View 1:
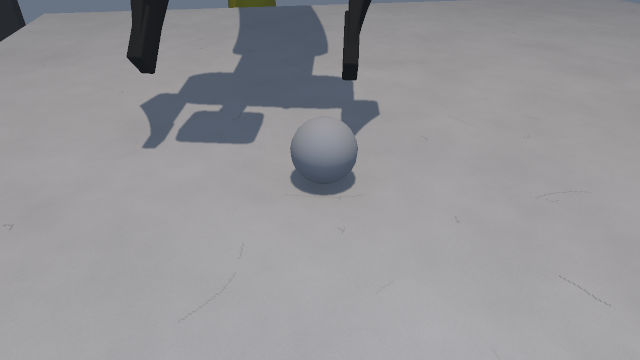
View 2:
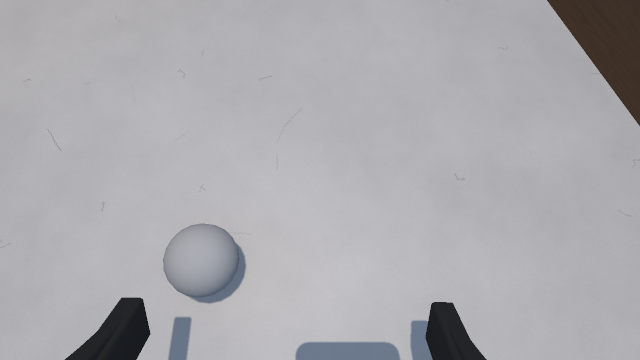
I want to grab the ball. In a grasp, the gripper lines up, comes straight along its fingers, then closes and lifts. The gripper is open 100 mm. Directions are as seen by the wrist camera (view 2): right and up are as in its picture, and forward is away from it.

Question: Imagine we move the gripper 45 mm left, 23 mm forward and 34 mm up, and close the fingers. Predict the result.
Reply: The fingers miss it, and close on air.
